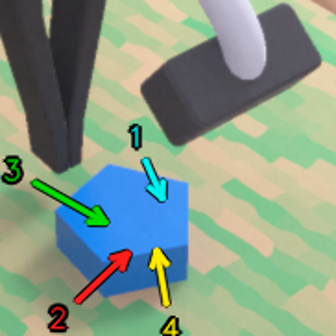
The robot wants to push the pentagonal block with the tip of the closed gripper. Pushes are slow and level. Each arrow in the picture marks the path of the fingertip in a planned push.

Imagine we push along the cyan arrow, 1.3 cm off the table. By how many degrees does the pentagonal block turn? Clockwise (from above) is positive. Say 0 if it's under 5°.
26
